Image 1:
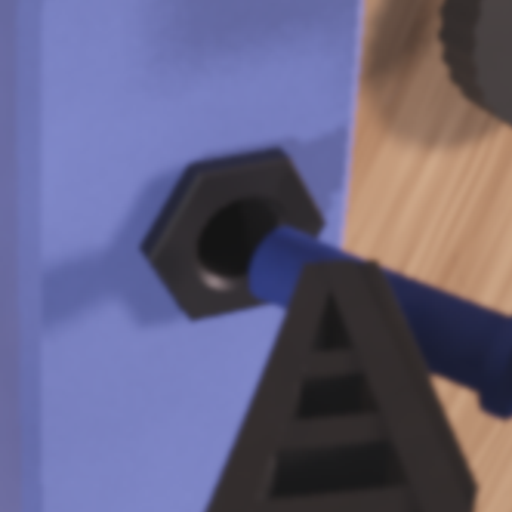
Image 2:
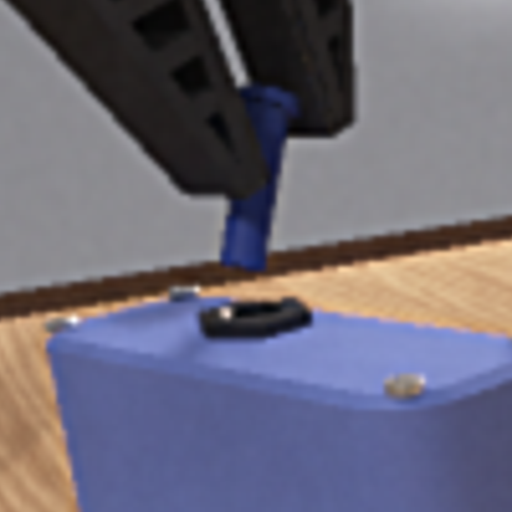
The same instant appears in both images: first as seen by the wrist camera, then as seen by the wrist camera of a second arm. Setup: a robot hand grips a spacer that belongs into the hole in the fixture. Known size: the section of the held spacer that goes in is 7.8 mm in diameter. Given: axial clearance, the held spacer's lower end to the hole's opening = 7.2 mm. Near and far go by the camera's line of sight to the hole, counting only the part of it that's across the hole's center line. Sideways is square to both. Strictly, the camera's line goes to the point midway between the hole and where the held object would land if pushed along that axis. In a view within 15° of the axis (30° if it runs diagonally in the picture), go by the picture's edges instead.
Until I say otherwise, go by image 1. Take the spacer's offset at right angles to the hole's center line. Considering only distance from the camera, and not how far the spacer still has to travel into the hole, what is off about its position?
It is too close to the camera

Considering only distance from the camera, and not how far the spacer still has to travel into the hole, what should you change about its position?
Move it farther from the camera

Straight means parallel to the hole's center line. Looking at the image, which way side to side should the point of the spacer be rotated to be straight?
Right

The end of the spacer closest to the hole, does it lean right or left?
It leans left.

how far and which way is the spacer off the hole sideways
0.9 mm right

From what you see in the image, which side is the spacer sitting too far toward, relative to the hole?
The right
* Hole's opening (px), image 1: (242, 243)
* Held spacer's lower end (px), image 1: (274, 263)
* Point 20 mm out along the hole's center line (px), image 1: (336, 339)
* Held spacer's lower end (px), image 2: (241, 267)
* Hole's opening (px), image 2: (253, 309)
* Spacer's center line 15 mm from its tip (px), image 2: (256, 179)
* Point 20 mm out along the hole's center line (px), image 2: (236, 191)
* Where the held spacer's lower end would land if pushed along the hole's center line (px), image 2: (247, 309)
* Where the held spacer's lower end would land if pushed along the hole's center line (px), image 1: (242, 231)

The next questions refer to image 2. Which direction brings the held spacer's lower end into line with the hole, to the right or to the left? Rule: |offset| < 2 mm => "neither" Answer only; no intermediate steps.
neither

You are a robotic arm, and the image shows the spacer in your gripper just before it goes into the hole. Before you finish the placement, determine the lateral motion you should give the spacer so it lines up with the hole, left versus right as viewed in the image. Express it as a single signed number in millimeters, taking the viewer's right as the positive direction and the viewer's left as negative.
+0.9 mm
